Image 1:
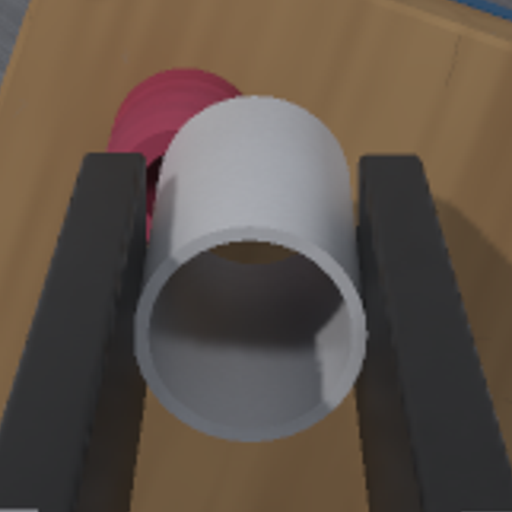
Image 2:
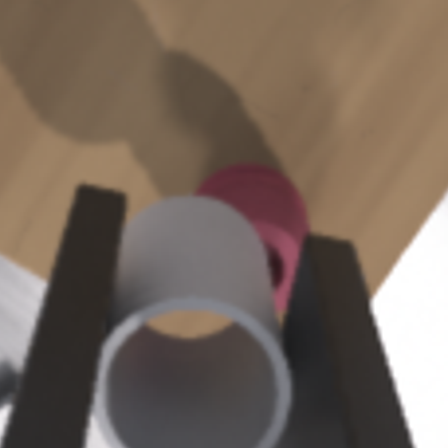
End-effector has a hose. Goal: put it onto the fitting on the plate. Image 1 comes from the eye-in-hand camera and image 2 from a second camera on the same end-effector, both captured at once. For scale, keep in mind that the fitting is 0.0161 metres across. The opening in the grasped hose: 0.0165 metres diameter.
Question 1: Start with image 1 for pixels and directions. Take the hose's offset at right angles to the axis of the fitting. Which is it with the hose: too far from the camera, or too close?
Too close to the camera, 2 mm.
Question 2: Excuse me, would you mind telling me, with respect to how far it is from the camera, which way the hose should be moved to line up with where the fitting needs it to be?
Farther from the camera
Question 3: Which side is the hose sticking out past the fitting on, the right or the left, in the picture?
right
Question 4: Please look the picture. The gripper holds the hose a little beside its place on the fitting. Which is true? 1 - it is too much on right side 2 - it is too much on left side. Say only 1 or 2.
1
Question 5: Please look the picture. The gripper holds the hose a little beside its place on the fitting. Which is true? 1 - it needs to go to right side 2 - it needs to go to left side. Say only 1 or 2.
2
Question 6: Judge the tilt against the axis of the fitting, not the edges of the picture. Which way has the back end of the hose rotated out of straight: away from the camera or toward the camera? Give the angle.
Away from the camera, 2°
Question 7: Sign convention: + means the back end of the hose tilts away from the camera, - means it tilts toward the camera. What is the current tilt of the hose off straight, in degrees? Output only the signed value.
+2
